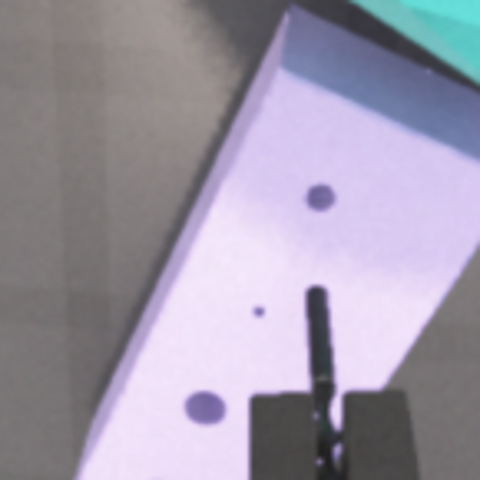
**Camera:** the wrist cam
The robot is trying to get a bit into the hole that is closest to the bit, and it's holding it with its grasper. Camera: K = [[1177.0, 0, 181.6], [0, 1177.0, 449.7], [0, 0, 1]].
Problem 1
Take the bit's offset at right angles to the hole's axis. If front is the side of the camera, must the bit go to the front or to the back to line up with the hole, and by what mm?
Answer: To the front, 4 mm.
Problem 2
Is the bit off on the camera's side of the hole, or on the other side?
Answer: the other side
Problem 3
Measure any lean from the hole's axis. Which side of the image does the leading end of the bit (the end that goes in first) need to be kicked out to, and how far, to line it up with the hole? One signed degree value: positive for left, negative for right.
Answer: -5°
